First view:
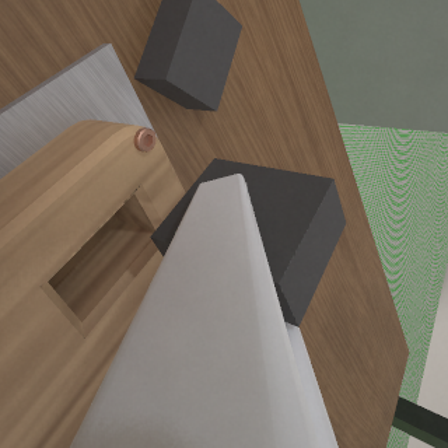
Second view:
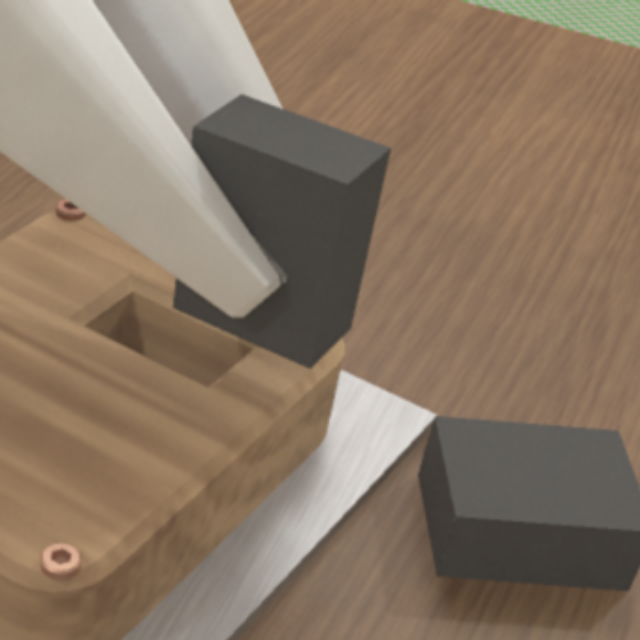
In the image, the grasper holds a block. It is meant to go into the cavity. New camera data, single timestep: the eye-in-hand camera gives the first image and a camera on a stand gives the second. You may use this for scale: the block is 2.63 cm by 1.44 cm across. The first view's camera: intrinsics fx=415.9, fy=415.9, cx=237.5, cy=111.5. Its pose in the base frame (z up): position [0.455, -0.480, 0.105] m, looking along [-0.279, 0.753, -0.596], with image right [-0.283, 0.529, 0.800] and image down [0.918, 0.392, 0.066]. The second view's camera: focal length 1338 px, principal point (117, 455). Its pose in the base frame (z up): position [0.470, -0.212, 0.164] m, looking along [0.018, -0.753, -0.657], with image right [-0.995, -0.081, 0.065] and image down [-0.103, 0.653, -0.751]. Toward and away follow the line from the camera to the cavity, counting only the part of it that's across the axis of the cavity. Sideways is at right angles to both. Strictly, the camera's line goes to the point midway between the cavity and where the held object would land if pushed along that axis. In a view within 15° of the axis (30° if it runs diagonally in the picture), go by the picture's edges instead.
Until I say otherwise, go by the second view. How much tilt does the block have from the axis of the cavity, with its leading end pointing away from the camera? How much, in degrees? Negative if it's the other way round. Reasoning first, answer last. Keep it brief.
Leading end at (261, 318)
30 mm back along its center line: (288, 157)
If it were straight, that would be at (288, 157)
The difference has a component of 0.0 px closer to the camera
At about 3.15 px/mm, that's 0.0 / 3.15 = 0.0 mm
Its tail end leans asin(0.0 / 30) = 0° that way
Answer: 0
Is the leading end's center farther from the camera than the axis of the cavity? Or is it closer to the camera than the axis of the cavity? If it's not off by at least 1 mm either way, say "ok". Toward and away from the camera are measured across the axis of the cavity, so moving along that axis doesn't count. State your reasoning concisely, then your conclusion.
The second view: leading end at (261, 318), cavity at (169, 328)
The first view: leading end at (195, 214), cavity at (114, 257)
Let g be the gap along the axis, d the offset away from the second view's camera, and s the offset to the right in the second view
s ≈ 15.5 mm
In the second view it looks 3.3 mm out along the axis: 0.81 g + 0.58 d - 0.02 s = 3.3
In the first view it looks 13.3 mm out along the axis: 0.68 g - 0.73 d - 0.09 s = 13.3
Solving: g = 11.3 mm, d = -9.6 mm
Answer: closer
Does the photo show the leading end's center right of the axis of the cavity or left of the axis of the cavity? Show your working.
Leading end at (261, 318), cavity at (169, 328)
Gap along the axis ≈ 11.4 mm
Pushed straight in, it lands at (252, 372)
Its miss has a component of 88.6 px right
Scale that way ≈ 5.7 px/mm
Offset = 88.6 / 5.7 = 15.5 mm
Answer: right
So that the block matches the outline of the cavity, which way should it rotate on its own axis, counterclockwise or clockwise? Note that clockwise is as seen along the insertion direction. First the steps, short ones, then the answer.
Across its leading end, its midline runs from (195, 289) to (331, 348)
Matched to the cavity, that would run from (196, 288) to (329, 350)
So it's rolled about 2° counterclockwise
Answer: clockwise
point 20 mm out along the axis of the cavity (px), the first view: (173, 283)
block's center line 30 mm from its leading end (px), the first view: (302, 244)
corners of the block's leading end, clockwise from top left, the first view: (214, 158), (231, 196), (175, 275), (149, 236)
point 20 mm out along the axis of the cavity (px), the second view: (179, 232)
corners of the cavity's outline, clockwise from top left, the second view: (83, 317), (133, 282), (255, 340), (208, 379)
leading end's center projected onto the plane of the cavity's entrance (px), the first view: (164, 205)
